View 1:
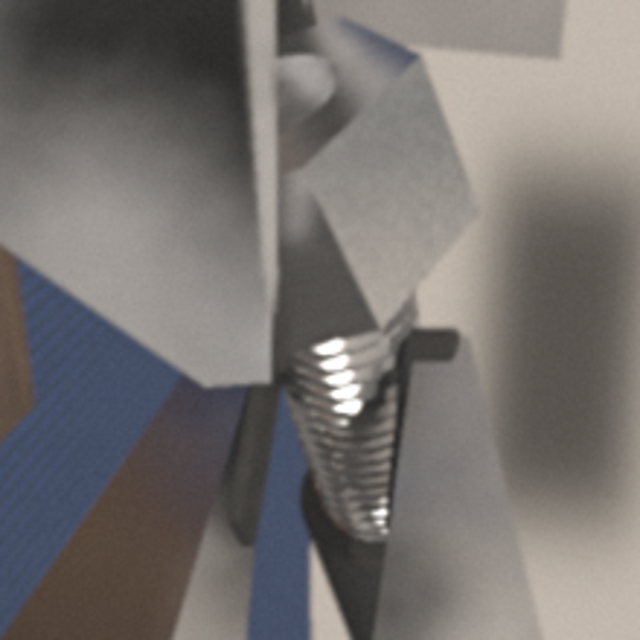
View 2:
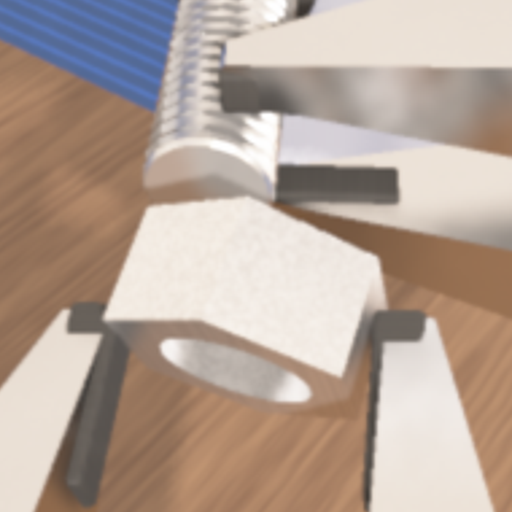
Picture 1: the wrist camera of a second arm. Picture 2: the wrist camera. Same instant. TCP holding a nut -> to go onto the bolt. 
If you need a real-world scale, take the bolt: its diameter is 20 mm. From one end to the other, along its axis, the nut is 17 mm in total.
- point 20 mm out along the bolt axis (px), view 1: (299, 144)
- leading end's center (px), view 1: (310, 260)
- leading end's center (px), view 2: (275, 261)

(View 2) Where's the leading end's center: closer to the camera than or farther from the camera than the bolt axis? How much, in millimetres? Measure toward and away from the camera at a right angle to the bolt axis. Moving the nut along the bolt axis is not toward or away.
3.5 mm closer
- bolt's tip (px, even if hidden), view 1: (330, 271)
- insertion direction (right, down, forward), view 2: [-0.01, -0.82, 0.57]
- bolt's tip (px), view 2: (207, 191)

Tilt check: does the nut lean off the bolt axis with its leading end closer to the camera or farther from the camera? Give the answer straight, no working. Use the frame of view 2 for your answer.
closer

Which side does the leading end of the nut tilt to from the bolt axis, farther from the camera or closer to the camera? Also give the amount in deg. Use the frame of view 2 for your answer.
19.2° closer
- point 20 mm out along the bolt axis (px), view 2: (190, 294)
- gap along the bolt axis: 14.7 mm

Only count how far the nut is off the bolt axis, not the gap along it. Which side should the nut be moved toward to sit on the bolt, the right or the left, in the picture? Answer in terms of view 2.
left
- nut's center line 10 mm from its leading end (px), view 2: (252, 325)
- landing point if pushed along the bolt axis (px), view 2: (283, 187)
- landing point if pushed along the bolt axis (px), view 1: (332, 346)
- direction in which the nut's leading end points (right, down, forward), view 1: [0.27, 0.72, 0.64]
